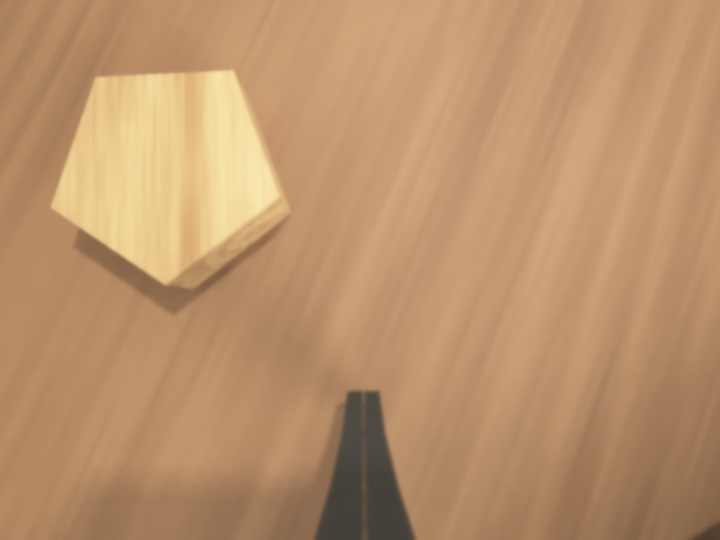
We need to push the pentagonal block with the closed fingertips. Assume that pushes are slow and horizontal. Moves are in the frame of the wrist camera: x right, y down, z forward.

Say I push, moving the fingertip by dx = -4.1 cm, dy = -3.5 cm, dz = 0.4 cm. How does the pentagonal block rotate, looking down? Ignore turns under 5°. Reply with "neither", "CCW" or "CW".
CW

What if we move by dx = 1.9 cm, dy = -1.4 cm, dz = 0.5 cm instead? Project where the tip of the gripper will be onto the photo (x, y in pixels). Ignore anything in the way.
(448, 337)

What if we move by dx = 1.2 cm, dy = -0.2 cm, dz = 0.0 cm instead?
(422, 398)

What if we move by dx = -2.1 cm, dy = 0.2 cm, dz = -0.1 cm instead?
(263, 415)
